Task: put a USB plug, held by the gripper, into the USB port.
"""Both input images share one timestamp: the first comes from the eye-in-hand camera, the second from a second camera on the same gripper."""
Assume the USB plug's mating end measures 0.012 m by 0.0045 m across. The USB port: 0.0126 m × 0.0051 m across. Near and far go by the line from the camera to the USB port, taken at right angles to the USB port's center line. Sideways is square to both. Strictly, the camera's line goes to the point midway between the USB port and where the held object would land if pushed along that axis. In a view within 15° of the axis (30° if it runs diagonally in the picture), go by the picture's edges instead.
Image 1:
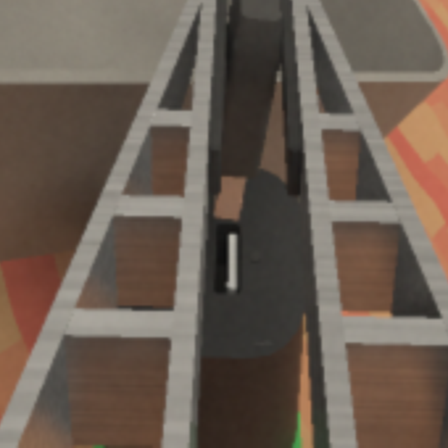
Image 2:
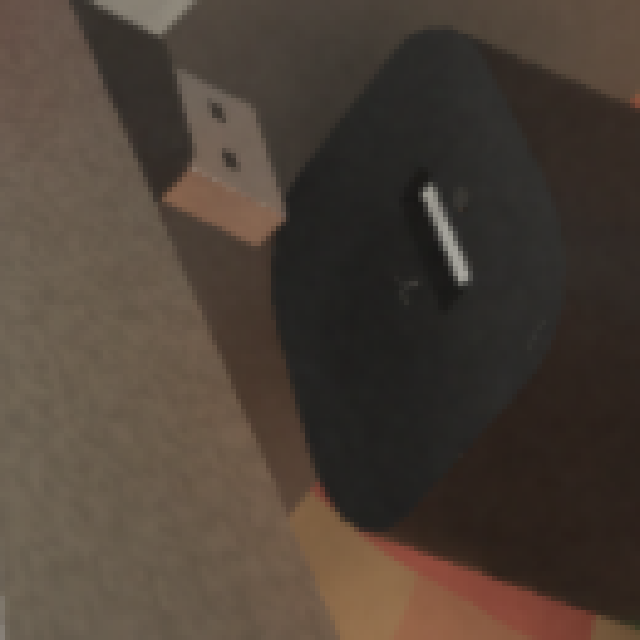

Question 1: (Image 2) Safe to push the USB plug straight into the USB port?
No. Swing the USB plug's tail end 4.3° toward the bottom of the picture and 4.8° to the far side, pivoting on its tip. Shift the USB plug 1 mm toward the top of the picture. Then slide it straight in.

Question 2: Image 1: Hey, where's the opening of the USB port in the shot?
(227, 257)

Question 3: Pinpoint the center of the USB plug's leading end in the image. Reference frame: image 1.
(227, 186)

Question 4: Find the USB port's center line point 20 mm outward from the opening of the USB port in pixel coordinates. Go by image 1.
(229, 184)

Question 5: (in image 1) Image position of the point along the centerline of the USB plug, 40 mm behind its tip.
(256, 20)

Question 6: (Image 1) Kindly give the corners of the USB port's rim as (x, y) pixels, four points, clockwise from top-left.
(216, 224), (241, 224), (240, 294), (213, 293)

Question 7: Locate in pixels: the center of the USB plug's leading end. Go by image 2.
(256, 174)

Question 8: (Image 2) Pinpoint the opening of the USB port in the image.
(433, 236)

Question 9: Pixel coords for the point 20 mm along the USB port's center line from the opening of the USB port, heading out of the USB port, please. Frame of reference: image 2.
(260, 167)

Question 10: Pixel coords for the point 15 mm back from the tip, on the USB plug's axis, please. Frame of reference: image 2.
(130, 110)

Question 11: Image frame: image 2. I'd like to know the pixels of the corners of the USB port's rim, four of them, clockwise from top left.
(424, 161), (473, 280), (443, 316), (396, 195)

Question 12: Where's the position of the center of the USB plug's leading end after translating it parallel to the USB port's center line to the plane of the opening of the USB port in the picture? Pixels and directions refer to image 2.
(433, 245)

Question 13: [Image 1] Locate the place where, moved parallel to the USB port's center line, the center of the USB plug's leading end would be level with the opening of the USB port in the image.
(226, 261)

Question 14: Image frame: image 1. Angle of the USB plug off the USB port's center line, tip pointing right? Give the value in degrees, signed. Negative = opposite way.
-6.4

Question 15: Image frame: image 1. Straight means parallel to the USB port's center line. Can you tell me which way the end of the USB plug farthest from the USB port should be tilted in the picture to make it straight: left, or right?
Left
